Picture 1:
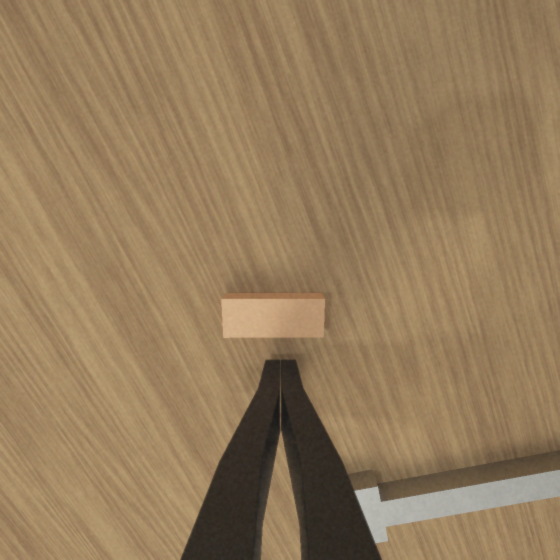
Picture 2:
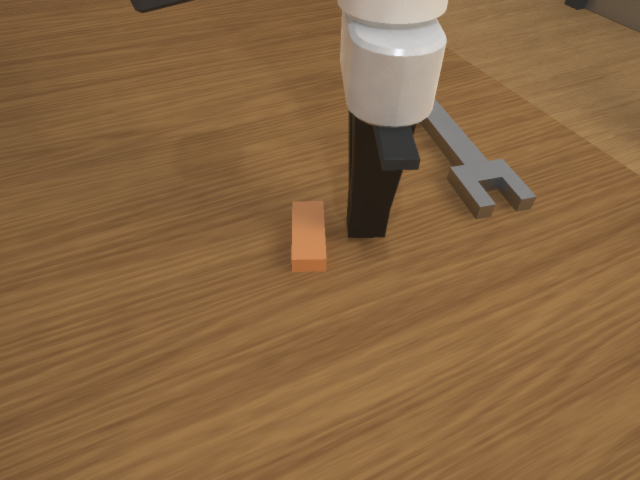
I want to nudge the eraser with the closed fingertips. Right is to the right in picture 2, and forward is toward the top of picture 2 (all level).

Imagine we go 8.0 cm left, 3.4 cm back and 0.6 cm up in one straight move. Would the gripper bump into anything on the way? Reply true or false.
true
